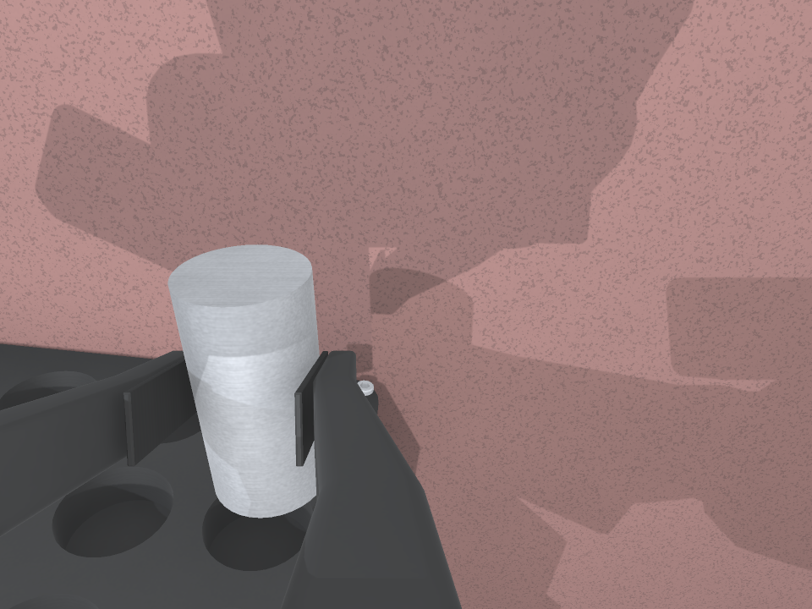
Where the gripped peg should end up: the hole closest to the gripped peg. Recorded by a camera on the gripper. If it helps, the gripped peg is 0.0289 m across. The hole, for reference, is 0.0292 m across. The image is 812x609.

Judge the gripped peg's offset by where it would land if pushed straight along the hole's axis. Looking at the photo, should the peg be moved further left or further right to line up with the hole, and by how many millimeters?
Further left, 3.8 mm

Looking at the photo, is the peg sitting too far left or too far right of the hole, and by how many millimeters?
Too far right, 3.8 mm

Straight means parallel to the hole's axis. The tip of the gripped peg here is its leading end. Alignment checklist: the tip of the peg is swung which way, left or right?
right

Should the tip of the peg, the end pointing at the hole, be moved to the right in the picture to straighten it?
No

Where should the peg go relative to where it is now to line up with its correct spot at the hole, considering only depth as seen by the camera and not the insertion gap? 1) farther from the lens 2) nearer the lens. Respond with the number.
2

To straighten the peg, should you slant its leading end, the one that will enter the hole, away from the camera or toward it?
away

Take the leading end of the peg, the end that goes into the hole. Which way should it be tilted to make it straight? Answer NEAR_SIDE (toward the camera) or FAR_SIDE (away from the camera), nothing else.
FAR_SIDE
